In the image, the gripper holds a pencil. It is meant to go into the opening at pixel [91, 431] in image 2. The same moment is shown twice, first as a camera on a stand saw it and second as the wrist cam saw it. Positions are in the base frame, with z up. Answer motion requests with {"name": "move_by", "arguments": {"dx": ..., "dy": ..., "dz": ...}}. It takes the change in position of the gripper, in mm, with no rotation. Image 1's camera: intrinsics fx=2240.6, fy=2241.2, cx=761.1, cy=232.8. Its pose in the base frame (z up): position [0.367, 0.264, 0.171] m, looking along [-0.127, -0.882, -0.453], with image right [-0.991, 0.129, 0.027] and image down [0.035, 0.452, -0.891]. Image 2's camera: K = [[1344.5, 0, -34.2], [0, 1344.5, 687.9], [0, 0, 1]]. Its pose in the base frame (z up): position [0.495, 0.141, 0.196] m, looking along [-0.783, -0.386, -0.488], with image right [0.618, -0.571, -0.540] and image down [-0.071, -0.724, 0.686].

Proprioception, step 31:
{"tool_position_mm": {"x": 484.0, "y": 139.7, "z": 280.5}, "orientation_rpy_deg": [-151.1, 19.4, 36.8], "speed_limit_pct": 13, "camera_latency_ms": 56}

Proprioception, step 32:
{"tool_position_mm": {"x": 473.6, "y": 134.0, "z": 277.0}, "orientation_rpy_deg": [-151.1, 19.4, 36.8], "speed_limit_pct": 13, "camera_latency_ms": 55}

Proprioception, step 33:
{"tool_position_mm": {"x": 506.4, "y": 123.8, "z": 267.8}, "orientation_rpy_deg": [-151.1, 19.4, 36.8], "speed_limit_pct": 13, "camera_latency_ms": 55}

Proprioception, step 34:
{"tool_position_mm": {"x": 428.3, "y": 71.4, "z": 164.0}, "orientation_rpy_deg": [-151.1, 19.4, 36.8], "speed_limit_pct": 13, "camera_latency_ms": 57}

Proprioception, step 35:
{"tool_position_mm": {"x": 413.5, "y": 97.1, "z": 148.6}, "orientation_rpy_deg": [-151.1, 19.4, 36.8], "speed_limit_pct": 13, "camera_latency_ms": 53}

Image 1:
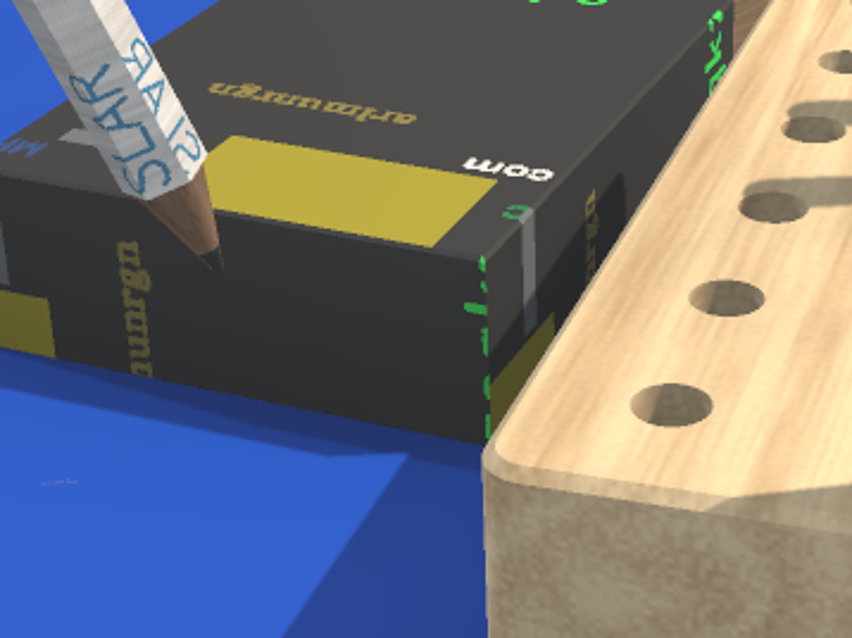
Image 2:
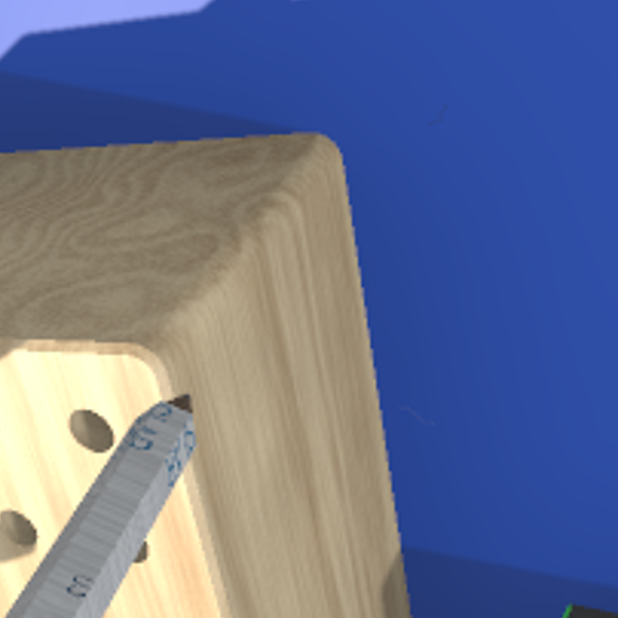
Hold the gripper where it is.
{"name": "move_by", "arguments": {"dx": 0.0, "dy": 0.0, "dz": 0.0}}
